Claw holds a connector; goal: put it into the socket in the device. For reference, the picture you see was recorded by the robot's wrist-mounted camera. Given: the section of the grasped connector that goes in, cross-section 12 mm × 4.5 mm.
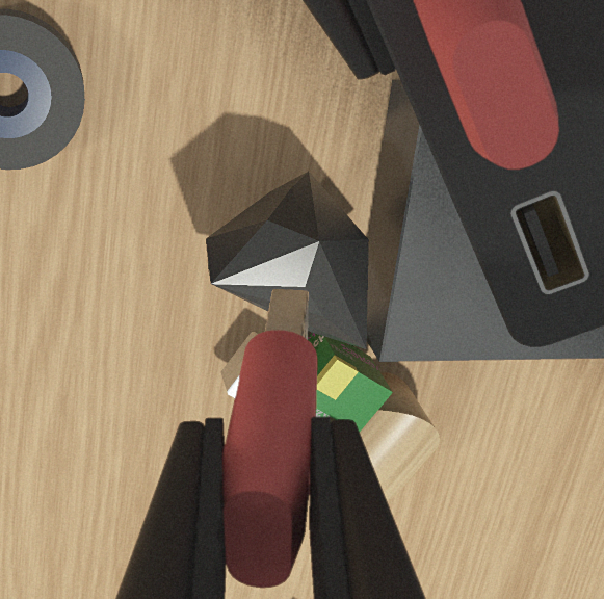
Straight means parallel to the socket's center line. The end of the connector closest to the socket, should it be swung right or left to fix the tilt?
It should be swung left.
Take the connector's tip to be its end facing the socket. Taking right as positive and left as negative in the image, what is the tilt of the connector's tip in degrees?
5°
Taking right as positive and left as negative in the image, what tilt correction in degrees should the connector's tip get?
-5°
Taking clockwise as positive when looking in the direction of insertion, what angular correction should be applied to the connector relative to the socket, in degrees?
-26°
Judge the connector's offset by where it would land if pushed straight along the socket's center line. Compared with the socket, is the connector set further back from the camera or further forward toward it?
Further back
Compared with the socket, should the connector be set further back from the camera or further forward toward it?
Further forward
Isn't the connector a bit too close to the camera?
No
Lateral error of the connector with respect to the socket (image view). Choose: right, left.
Left
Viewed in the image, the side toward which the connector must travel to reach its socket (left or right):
Right
